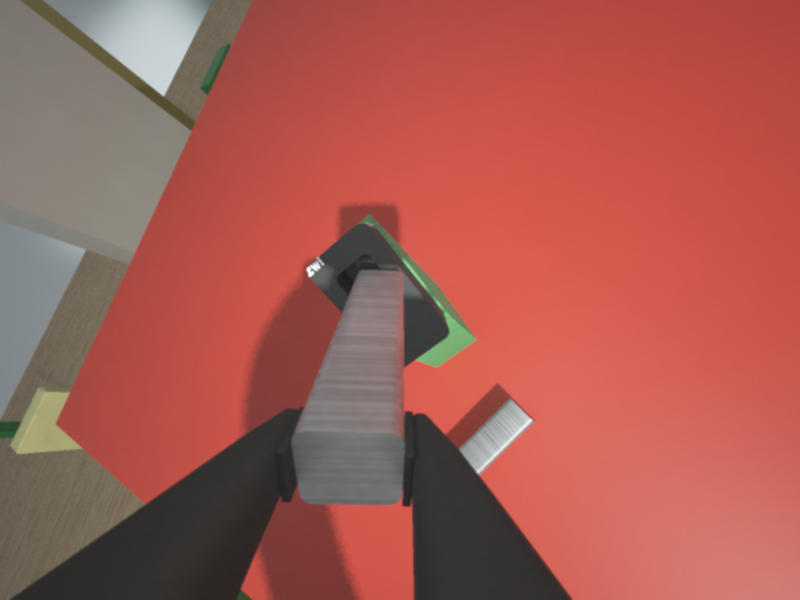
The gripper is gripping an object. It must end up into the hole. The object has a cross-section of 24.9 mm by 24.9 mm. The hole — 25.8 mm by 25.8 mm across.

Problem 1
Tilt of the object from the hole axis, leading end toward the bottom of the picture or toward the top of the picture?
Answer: up
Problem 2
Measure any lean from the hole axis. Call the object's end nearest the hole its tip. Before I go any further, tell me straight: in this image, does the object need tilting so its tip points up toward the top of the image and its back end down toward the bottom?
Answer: No
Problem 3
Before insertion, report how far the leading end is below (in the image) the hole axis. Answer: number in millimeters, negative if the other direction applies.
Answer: 2.5
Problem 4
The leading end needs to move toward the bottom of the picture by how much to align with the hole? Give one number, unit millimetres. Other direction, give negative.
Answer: -2.5
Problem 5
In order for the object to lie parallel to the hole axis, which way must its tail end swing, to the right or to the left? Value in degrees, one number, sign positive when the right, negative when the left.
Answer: -1
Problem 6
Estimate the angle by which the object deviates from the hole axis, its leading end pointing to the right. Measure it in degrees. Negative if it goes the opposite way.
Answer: -1
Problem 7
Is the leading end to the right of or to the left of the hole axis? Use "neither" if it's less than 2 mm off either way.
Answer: right
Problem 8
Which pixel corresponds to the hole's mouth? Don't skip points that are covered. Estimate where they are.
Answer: [364, 282]
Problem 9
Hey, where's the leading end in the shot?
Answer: [380, 291]
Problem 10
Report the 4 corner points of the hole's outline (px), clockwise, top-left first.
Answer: [333, 278], [366, 251], [394, 285], [362, 311]
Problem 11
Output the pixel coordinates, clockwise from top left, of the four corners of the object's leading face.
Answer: [357, 269], [403, 271], [401, 312], [358, 310]
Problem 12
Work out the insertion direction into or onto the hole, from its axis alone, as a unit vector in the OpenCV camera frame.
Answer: [0.00, -0.29, 0.96]
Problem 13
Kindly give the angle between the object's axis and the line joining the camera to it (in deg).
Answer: 23 degrees
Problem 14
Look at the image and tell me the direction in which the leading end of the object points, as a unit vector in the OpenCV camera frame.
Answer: [-0.01, -0.42, 0.91]
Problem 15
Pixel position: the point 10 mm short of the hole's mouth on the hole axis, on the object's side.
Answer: [361, 286]
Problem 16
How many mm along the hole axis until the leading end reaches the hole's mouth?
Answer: Can't tell exactly from nearly end-on: roughly 0 to 16 mm. A side view would settle it.
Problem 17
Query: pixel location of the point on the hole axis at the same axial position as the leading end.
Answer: [361, 287]
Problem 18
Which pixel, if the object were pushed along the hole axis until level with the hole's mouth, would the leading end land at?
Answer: [381, 286]
